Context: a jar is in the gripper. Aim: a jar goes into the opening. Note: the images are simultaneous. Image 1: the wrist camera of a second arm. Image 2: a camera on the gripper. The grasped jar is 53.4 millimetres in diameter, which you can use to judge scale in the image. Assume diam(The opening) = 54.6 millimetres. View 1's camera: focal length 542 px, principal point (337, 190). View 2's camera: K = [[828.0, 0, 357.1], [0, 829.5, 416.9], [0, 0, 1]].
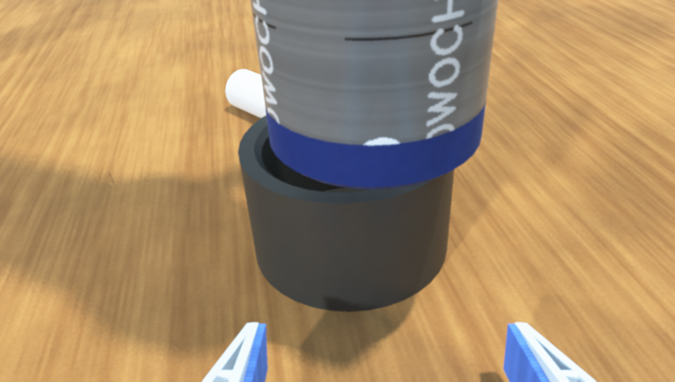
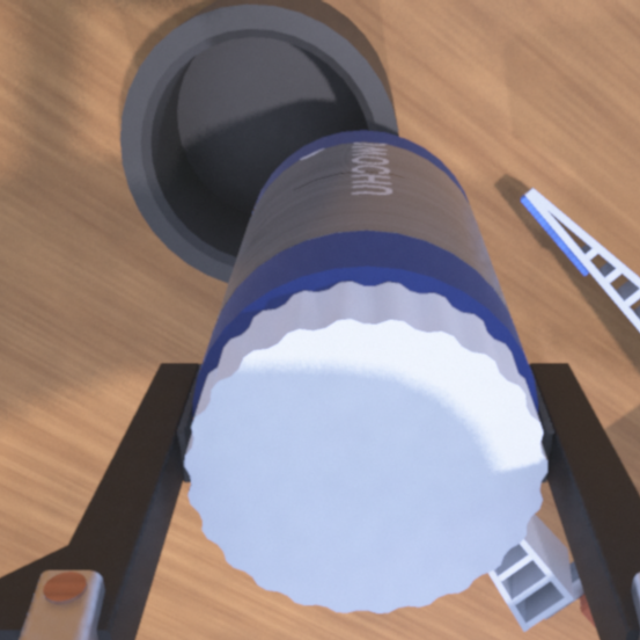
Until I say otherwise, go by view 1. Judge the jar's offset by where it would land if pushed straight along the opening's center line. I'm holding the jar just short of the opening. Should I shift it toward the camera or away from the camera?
I should shift it away from the camera.
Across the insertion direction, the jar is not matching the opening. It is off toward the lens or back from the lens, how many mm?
Toward the lens, 28.1 mm.
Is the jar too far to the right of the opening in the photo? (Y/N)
Y
